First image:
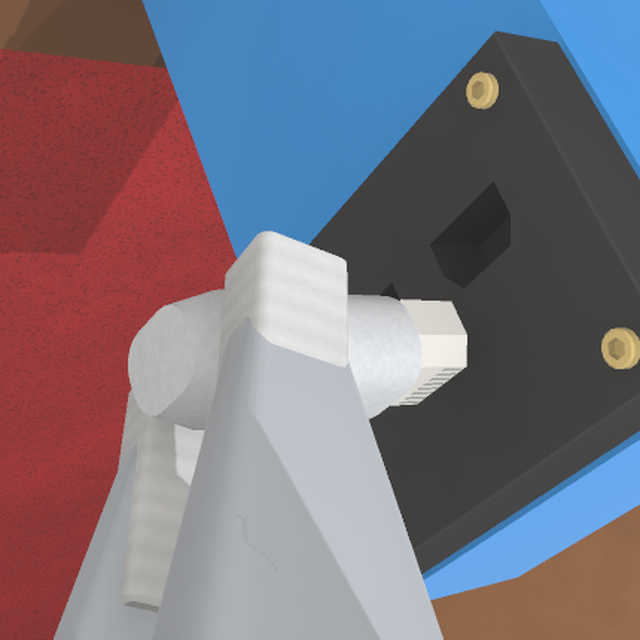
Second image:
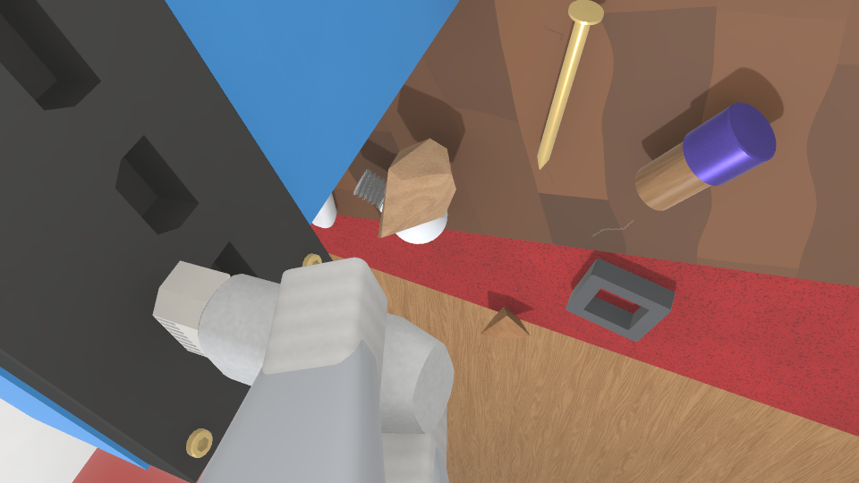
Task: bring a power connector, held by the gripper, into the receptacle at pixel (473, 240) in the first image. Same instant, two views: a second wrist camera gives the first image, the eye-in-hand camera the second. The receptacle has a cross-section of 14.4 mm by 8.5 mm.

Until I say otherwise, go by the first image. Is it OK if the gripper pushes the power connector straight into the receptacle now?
No. Tilt the power connector's rear end 3 deg down in the image and 4 deg farther from the camera, pivoting on its leading end. Shift the power connector 15.0 mm up in the image and 3.3 mm closer to the camera. Then slide it straight in.
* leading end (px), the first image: [430, 357]
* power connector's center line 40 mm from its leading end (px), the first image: [171, 360]
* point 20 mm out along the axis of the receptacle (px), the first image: [354, 238]
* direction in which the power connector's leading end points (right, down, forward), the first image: [0.74, 0.07, 0.67]
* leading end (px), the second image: [186, 310]
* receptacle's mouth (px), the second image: [236, 286]
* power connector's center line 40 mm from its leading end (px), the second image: [424, 385]
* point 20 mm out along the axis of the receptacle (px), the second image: [328, 307]
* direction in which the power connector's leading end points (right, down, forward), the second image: [-0.89, -0.19, 0.41]
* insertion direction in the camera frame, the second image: [-0.87, -0.13, 0.48]
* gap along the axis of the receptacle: 5.4 mm
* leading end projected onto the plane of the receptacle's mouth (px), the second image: [161, 303]
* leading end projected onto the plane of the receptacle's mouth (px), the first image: [460, 355]

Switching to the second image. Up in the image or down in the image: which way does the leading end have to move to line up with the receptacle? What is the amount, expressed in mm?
up, 5.6 mm

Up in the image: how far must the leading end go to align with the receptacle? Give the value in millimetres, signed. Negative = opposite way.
5.6

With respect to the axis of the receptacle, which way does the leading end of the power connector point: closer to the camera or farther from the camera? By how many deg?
closer, 5 deg

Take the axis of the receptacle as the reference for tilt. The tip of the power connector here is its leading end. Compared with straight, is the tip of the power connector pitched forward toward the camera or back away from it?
The tip is pitched forward toward the camera.

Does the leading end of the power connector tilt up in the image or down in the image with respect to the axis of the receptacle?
up
